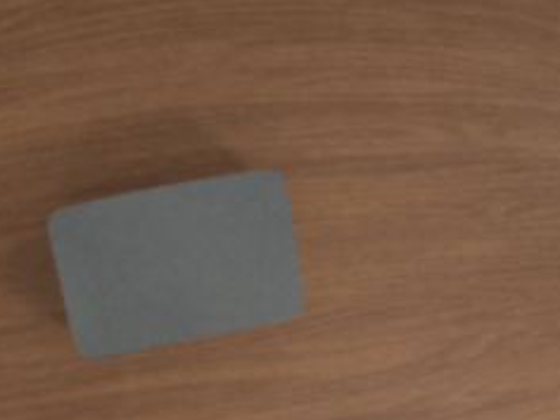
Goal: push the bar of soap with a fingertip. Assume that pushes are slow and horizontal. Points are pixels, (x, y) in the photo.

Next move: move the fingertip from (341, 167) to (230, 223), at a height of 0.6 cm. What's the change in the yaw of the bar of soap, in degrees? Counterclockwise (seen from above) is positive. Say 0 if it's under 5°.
0
